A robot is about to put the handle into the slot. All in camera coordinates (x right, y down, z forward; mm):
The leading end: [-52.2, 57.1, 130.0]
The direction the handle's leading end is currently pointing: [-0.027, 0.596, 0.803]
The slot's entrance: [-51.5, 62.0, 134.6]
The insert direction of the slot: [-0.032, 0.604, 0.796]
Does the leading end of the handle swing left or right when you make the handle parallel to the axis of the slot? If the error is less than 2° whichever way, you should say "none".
none
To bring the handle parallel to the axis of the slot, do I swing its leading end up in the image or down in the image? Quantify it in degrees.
Down, 1°
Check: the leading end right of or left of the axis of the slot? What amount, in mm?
Left, 1 mm
